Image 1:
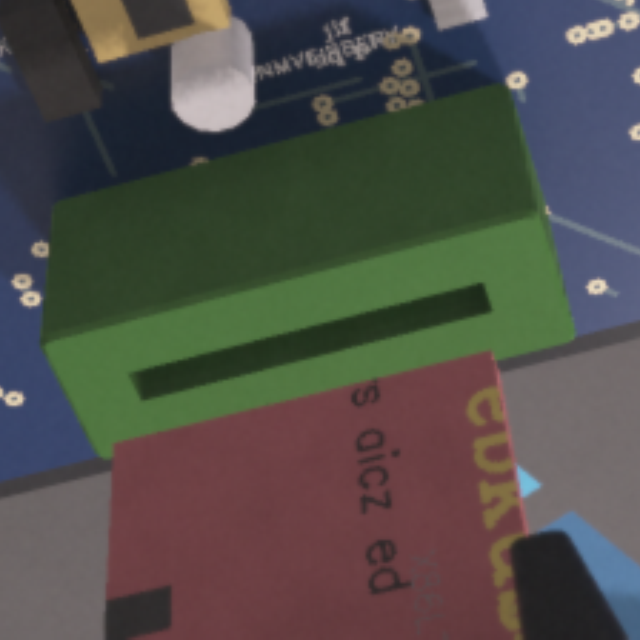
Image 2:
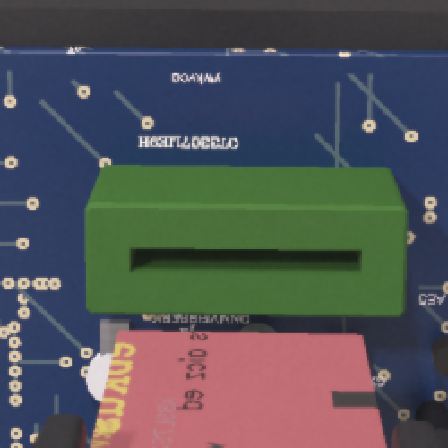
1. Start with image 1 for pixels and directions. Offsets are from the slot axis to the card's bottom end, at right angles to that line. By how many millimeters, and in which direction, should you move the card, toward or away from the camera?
4.4 mm away from the camera
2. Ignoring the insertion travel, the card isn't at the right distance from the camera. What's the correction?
Move it farther from the camera.
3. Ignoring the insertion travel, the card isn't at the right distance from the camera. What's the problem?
It's too close to the camera.
